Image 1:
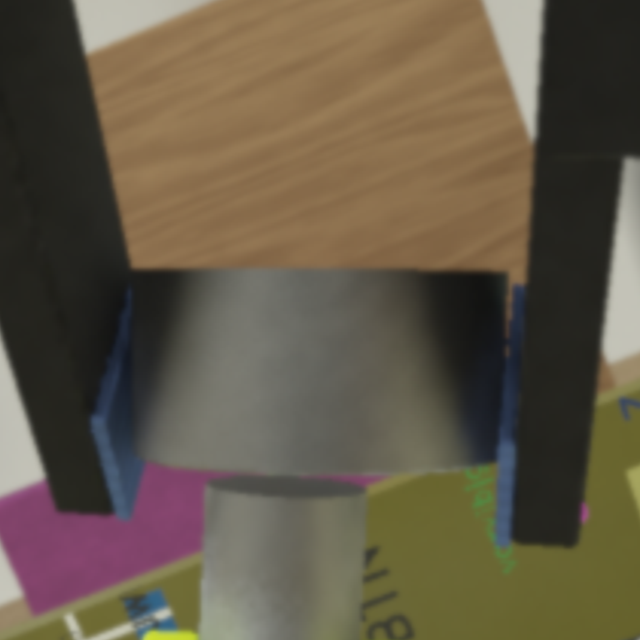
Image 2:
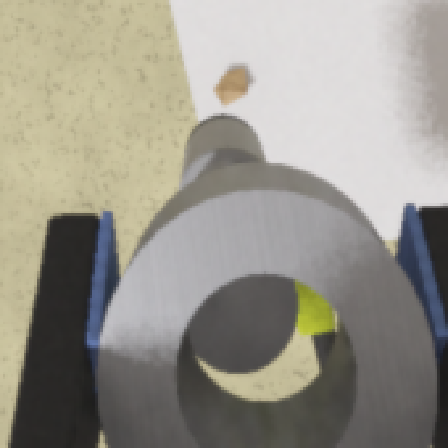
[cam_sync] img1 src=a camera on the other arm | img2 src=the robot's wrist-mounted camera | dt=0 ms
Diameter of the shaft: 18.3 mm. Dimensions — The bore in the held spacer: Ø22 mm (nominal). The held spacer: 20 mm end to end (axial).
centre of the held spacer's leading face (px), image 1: (317, 454)
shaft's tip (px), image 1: (286, 485)
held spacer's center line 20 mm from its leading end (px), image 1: (319, 272)
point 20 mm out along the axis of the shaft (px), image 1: (294, 306)
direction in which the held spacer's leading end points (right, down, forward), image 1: [-0.01, 0.99, 0.16]
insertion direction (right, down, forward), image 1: [-0.04, 0.98, 0.17]
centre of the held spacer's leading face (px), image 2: (261, 313)
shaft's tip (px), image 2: (238, 305)
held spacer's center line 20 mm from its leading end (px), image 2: (266, 373)
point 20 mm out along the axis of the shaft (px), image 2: (243, 362)
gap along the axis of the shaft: 3.8 mm
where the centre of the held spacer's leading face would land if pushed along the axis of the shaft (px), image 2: (260, 304)
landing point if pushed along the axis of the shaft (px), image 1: (315, 487)
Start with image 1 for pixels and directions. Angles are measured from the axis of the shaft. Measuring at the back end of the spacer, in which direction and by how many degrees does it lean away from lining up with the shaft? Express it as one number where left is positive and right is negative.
+2°
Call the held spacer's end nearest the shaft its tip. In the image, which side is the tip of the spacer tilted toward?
Right
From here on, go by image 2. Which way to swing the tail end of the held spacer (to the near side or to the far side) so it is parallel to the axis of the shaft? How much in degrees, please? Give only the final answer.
far side, 1°
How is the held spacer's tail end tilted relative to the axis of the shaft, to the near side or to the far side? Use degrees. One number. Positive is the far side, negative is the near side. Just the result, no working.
-1
